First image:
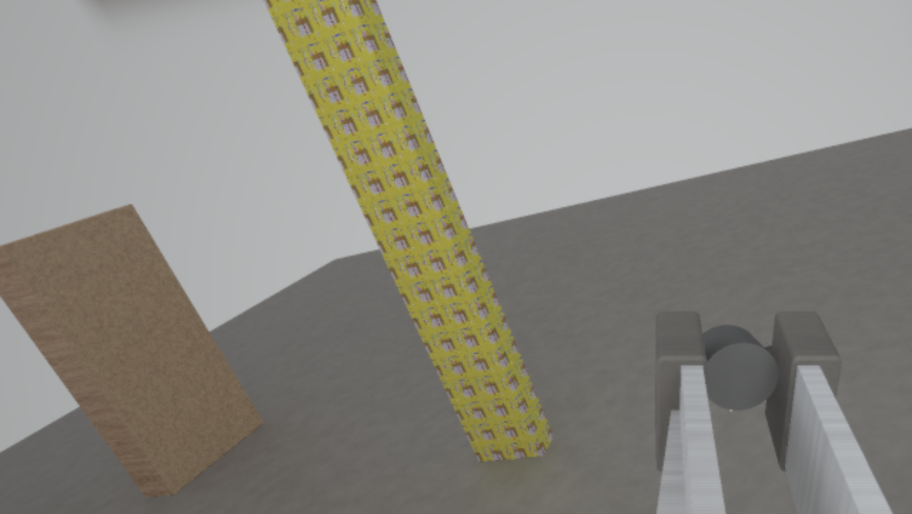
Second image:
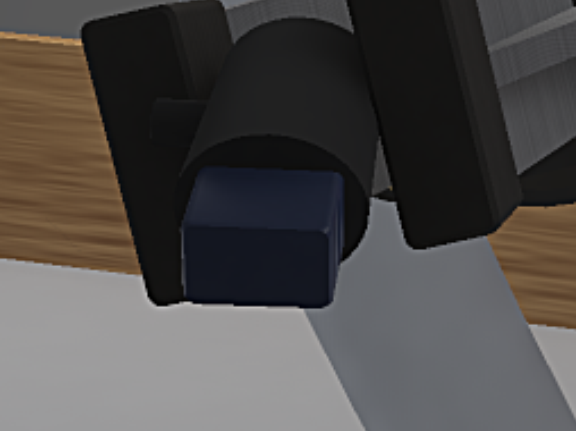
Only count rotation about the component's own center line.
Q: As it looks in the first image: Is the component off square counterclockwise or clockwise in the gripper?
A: counterclockwise

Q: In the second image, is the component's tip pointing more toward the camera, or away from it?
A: toward
